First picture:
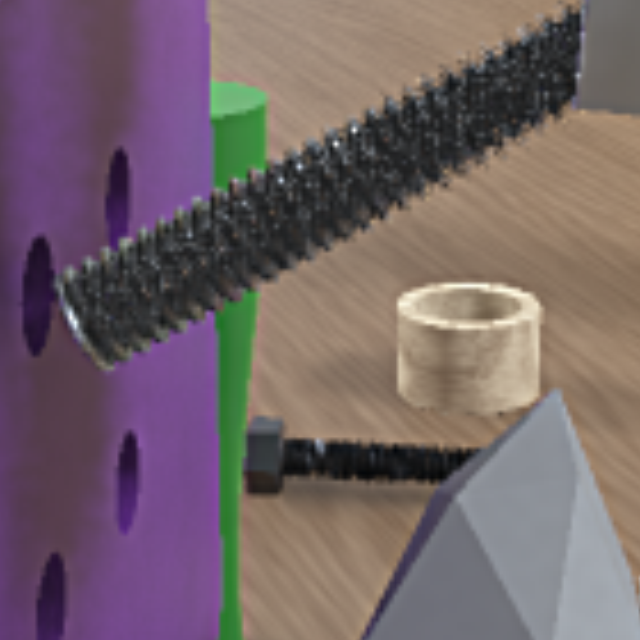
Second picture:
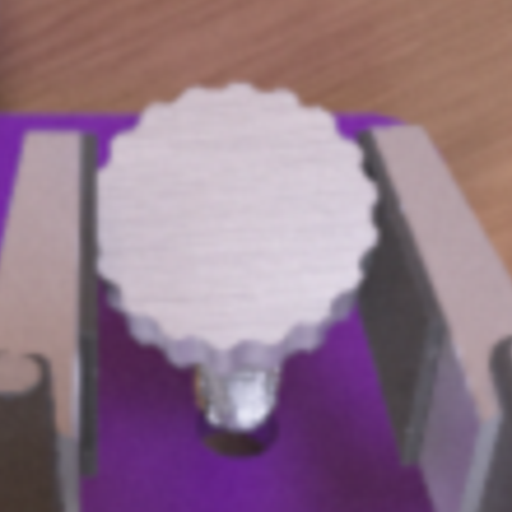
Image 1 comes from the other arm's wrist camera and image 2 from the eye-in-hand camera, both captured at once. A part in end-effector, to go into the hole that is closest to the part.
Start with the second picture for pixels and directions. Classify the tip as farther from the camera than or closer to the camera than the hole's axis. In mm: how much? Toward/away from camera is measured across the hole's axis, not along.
Farther, 3.0 mm
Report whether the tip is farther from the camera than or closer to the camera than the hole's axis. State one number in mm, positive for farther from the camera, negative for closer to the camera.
+3.0
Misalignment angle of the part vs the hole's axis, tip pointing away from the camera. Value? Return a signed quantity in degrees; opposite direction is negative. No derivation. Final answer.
+30.2
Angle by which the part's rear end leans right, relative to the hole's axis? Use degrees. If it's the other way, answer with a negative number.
-2.2
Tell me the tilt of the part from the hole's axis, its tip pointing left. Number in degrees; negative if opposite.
-2.2
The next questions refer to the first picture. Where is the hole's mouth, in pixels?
(38, 295)
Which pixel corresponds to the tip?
(79, 324)
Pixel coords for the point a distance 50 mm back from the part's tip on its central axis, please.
(505, 93)
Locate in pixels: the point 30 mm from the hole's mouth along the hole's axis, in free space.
(323, 308)
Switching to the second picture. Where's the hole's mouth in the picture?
(237, 428)
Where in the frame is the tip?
(237, 395)
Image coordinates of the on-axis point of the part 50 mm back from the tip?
(234, 293)
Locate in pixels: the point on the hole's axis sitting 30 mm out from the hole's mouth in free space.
(258, 285)
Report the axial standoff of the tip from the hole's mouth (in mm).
4.3 mm
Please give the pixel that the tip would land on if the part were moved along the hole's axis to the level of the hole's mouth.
(234, 413)
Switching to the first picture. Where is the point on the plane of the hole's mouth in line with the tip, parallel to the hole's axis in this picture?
(39, 322)
